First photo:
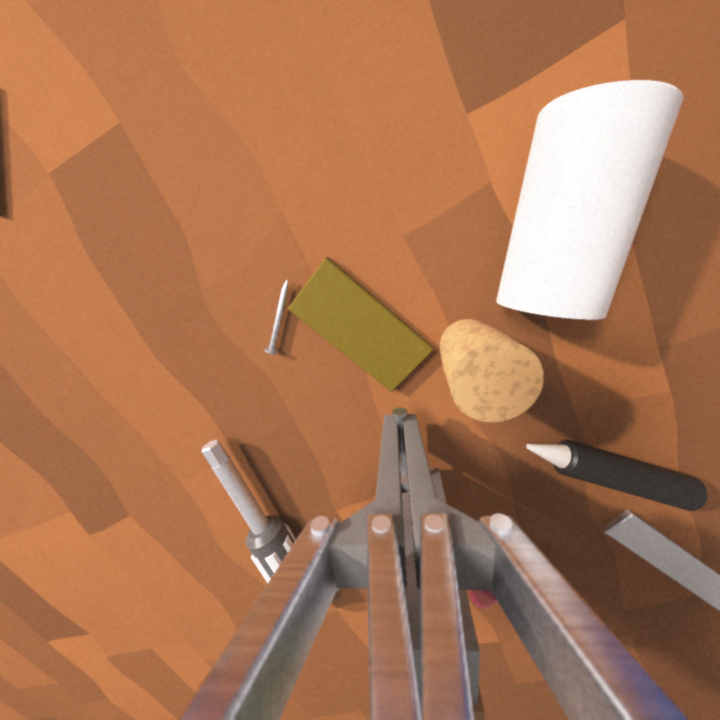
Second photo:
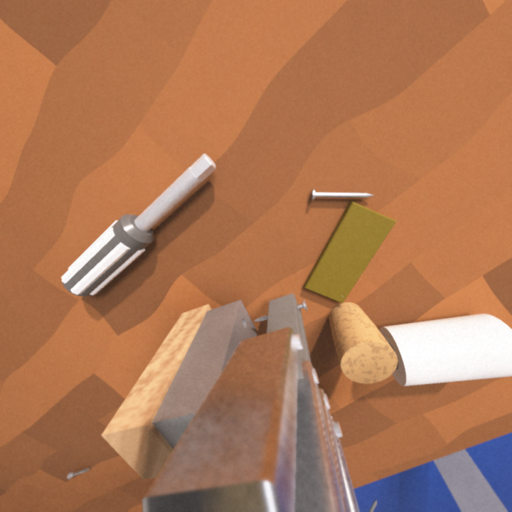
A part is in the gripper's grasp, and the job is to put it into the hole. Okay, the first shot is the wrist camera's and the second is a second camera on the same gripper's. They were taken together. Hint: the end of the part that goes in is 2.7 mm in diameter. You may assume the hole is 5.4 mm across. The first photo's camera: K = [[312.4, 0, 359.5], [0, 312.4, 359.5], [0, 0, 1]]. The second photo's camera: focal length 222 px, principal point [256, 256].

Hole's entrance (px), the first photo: [403, 488]
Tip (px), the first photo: [404, 476]
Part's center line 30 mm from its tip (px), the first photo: [399, 413]
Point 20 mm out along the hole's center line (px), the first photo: [400, 448]
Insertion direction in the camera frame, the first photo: [0.11, 0.93, 0.34]
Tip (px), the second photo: [254, 320]
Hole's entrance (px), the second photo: [244, 323]
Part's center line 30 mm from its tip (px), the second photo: [304, 305]
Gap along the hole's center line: 6.0 mm
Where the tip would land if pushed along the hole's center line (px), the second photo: [244, 323]
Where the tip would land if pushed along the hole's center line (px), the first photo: [405, 487]
